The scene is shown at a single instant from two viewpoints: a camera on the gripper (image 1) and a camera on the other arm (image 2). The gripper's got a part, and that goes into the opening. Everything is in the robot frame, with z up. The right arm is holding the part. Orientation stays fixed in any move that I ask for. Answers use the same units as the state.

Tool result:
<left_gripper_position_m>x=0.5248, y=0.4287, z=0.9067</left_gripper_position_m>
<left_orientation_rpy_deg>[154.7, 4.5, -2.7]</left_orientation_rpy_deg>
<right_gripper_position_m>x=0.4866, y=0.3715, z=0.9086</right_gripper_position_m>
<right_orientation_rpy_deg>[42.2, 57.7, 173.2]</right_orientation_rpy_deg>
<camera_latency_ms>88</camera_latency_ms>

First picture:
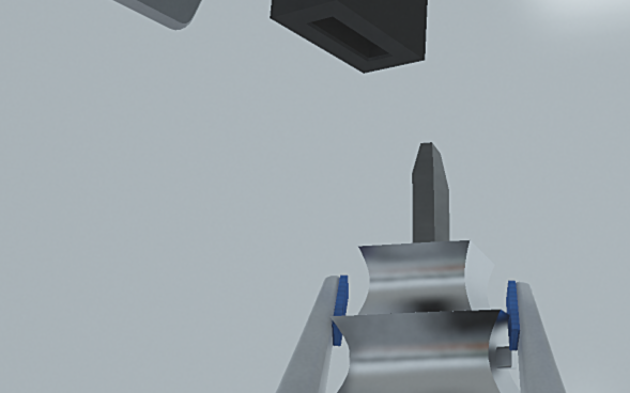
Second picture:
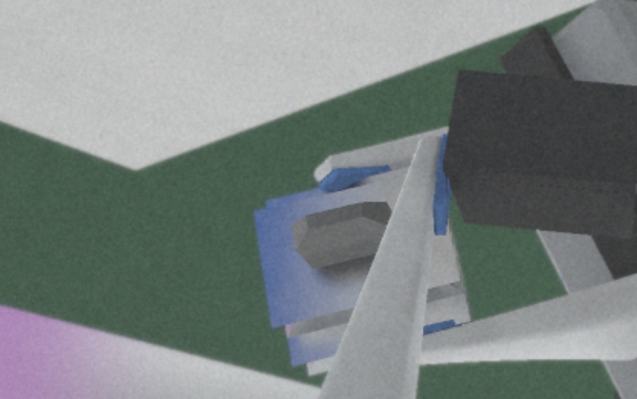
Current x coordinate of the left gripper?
0.5248 m
